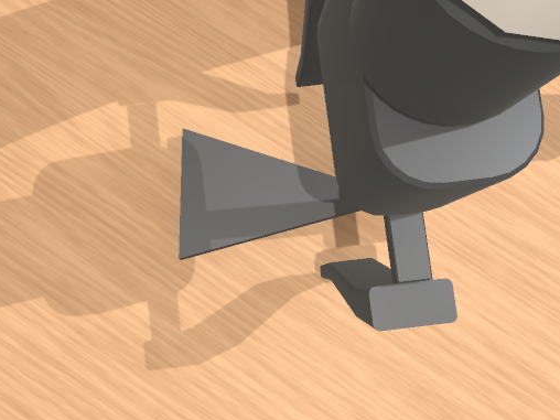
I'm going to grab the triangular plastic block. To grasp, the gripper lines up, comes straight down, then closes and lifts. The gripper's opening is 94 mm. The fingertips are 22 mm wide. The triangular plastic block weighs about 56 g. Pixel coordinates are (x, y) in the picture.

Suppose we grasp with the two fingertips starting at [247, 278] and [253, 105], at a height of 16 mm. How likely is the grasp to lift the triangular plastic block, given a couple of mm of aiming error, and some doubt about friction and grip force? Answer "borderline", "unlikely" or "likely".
borderline
